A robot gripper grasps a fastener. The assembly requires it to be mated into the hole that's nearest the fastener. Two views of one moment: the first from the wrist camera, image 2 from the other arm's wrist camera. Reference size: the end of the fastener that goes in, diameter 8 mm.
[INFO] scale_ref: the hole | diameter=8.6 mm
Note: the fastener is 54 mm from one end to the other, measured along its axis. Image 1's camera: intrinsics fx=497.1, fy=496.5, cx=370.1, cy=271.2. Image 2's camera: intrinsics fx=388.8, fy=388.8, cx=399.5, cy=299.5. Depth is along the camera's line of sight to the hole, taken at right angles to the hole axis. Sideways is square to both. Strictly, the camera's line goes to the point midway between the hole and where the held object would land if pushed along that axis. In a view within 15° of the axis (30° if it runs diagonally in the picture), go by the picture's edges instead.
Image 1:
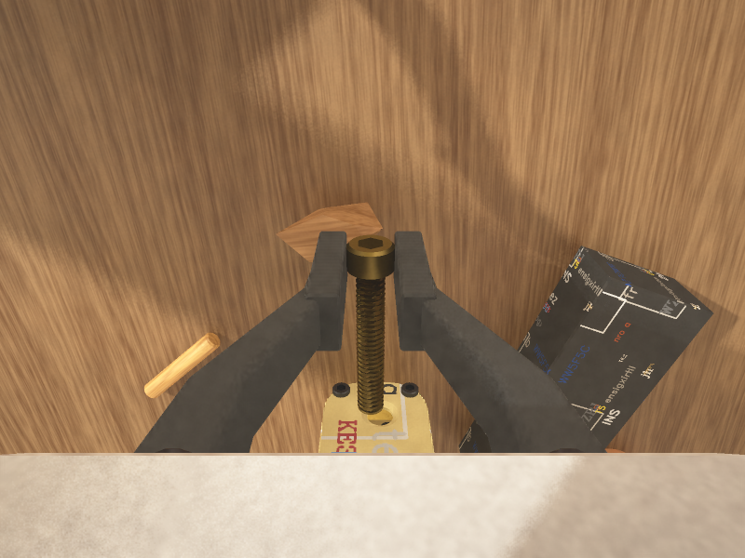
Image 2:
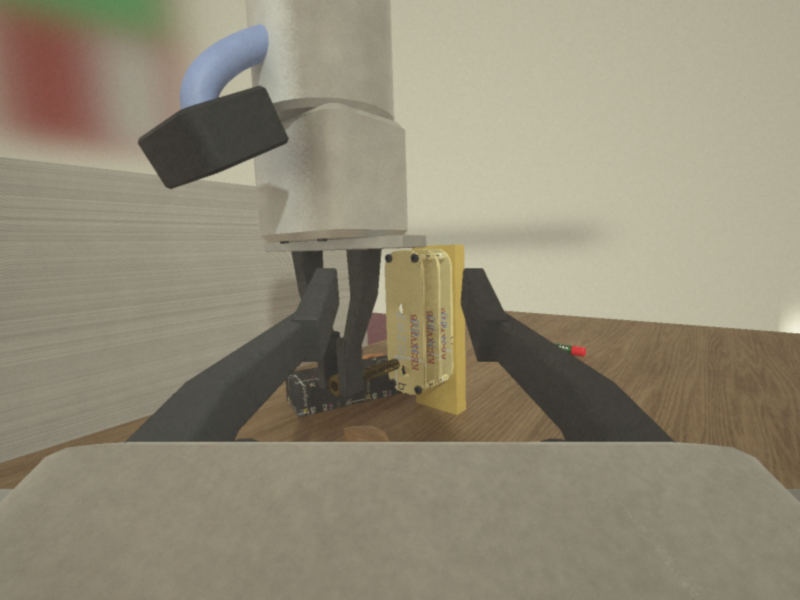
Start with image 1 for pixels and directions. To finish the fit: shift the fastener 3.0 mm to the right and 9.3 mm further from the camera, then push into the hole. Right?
Yes. It's already straight, so go ahead.
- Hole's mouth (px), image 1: x=380, y=413
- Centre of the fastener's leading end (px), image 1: x=370, y=406
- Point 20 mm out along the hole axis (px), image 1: x=380, y=364
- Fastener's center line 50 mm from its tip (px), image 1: x=370, y=256
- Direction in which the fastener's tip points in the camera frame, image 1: [0.00, 0.89, 0.46]
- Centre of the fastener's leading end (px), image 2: x=396, y=363
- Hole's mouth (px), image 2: x=403, y=371
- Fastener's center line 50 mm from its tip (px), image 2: x=339, y=384
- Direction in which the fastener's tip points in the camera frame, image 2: [0.66, -0.12, 0.74]
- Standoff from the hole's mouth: 11.5 mm
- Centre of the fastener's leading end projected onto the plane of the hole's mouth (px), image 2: x=406, y=359
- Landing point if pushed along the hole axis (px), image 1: x=370, y=434

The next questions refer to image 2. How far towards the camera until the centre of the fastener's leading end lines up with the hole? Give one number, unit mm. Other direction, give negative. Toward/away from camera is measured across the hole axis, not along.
-6.8

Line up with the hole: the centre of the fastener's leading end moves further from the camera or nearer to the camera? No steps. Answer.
Further

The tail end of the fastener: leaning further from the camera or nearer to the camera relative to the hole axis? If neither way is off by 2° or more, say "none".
none
